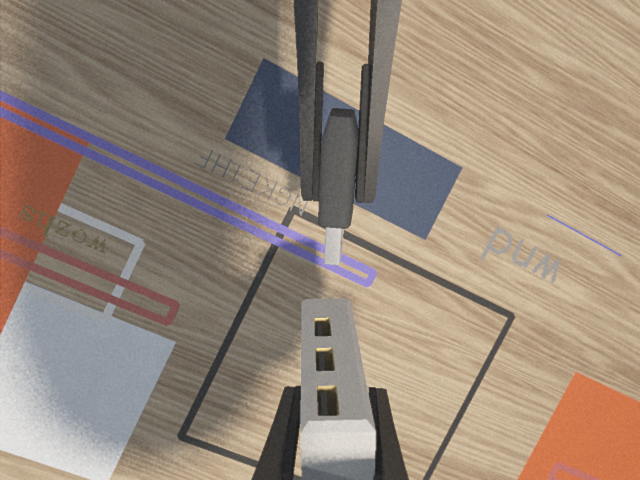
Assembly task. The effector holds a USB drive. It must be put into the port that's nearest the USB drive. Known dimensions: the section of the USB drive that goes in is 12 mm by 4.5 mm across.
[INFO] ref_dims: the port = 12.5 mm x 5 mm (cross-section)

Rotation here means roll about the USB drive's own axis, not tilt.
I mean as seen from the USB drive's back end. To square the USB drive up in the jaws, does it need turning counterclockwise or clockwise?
Counterclockwise

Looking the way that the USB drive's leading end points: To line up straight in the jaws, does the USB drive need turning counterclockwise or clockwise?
Counterclockwise
